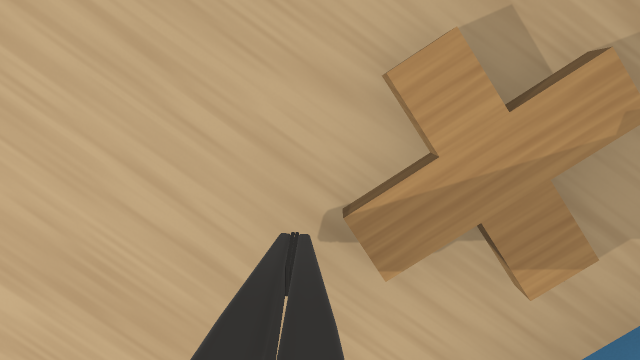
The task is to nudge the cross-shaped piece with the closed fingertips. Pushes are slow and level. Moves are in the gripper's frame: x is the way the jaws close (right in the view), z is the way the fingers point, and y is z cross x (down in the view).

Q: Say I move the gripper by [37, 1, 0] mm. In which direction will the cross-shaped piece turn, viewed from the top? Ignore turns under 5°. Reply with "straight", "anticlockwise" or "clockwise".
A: anticlockwise
